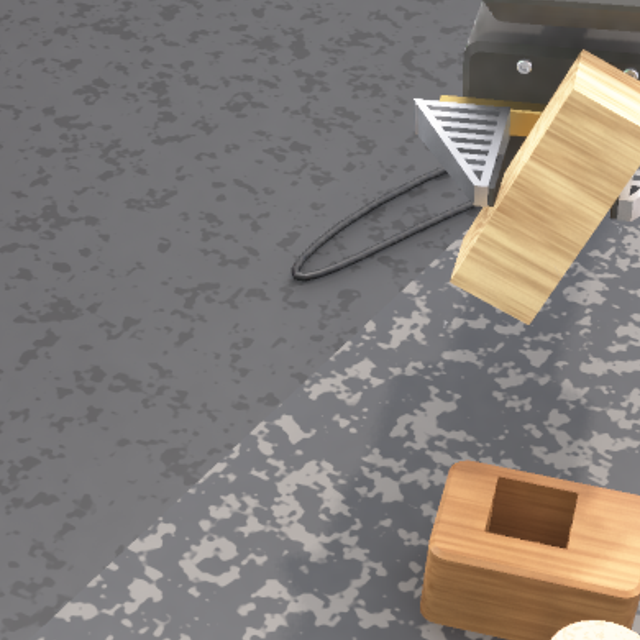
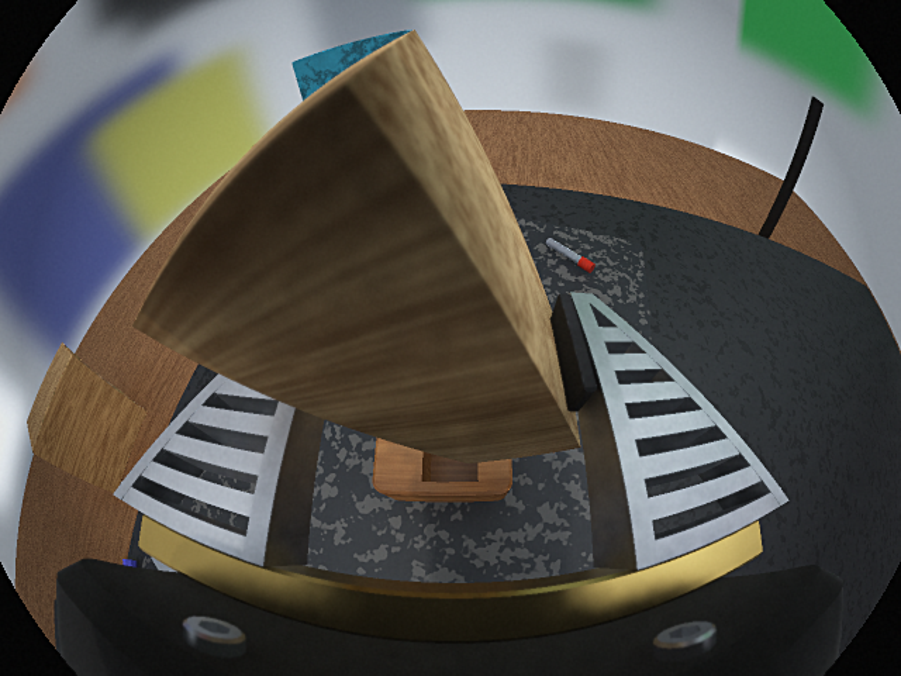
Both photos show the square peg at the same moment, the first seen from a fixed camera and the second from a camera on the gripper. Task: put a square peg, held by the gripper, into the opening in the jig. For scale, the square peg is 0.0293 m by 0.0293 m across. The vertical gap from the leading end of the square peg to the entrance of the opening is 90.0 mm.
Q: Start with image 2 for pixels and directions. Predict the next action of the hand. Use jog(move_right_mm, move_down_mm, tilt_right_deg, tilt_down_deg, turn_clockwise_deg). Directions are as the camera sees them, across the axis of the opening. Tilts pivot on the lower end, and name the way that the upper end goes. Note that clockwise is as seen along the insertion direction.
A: jog(-26.6, -9.7, 21, -5, 0)
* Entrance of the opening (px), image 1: (532, 512)
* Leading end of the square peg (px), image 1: (495, 281)
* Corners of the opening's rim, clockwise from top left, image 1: (498, 476), (578, 493), (567, 549), (484, 531)
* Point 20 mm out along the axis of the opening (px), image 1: (540, 471)
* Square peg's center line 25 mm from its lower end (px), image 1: (533, 223)
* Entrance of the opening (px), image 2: (450, 455)
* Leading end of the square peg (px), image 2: (517, 402)
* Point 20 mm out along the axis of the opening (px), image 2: (445, 445)
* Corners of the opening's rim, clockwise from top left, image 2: (423, 430), (477, 428), (478, 481), (421, 481)
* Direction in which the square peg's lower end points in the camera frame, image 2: [0.45, 0.44, 0.78]
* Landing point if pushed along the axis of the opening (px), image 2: (500, 470)
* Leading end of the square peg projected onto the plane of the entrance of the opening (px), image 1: (463, 479)
